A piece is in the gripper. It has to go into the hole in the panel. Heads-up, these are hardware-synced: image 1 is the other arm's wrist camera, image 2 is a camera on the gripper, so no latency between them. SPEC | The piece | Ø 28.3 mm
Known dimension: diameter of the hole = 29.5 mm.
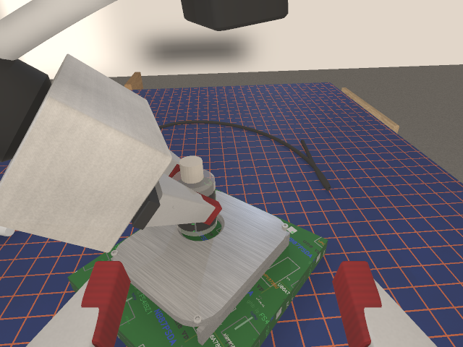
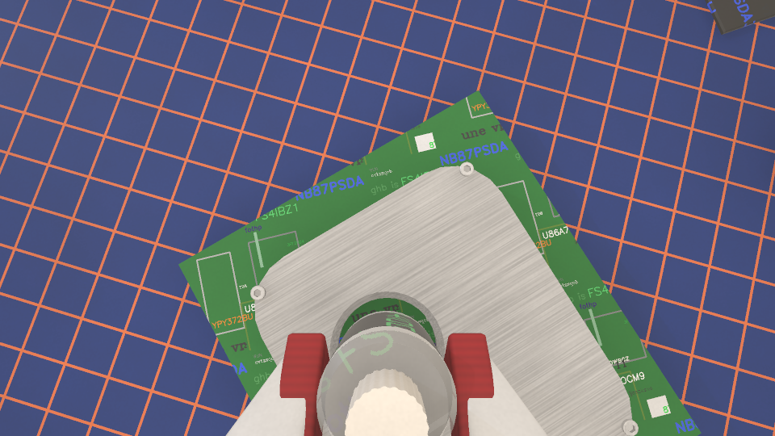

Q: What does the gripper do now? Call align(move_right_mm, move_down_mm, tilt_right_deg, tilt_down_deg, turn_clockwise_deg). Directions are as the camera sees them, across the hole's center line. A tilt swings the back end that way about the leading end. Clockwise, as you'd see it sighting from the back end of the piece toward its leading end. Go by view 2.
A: align(0.2, -2.7, 0, 0, 0)
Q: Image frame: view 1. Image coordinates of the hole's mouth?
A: (200, 224)
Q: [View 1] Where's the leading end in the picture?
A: (197, 224)
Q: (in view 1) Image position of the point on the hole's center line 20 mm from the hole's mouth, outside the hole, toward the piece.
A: (198, 201)
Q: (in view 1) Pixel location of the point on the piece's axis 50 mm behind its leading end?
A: (190, 162)
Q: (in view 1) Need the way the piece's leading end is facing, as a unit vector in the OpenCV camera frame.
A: [0.02, 0.85, 0.53]
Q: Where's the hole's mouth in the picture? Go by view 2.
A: (387, 349)
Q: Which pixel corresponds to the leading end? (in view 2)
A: (386, 359)
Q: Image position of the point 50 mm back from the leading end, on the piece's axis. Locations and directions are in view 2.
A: (386, 428)
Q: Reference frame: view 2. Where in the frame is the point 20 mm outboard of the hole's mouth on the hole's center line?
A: (387, 366)
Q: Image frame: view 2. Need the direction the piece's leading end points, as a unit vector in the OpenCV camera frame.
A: [0.00, 0.12, 0.99]
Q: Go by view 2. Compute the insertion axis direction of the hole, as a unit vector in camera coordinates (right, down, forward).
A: [0.00, 0.12, 0.99]
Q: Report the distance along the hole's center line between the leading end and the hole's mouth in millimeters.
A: 0.8 mm
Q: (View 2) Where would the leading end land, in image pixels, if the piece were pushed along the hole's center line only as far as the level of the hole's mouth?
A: (386, 359)
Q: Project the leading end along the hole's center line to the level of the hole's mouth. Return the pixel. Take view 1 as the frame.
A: (197, 224)
